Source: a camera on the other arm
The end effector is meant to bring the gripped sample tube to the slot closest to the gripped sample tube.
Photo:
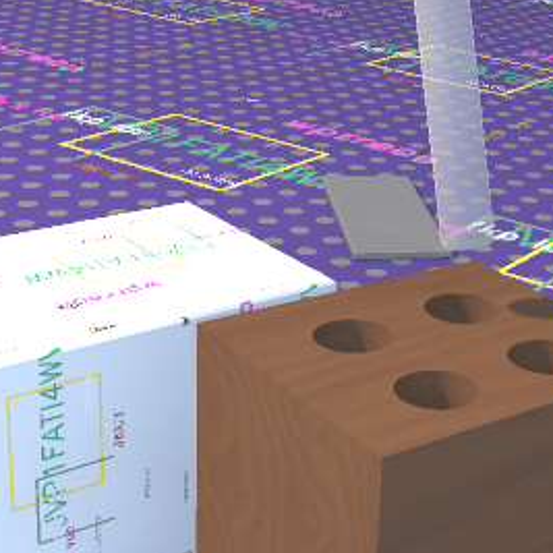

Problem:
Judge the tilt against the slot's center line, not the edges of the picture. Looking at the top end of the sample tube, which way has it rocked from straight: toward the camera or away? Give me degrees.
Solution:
Away from the camera, 6°
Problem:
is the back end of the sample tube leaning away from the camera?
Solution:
yes
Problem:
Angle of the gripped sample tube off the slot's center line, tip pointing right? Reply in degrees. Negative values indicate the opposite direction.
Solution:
10
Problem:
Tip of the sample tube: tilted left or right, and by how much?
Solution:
Right by 10°
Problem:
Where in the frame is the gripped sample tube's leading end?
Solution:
(468, 243)
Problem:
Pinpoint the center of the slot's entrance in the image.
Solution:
(462, 308)
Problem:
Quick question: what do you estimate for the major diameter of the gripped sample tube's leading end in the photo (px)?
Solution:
48 px
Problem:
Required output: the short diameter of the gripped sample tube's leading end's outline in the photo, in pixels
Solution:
12 px
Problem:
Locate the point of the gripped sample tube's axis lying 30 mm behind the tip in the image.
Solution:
(448, 59)
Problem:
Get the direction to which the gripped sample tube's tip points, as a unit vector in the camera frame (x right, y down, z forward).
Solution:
[0.09, 0.97, 0.24]
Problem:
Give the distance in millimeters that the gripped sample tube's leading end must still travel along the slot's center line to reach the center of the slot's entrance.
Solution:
11.3 mm
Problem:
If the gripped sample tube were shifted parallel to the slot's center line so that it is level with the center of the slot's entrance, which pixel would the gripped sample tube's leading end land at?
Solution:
(463, 308)
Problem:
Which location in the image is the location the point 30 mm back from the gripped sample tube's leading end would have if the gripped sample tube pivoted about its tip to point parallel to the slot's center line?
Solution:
(481, 62)
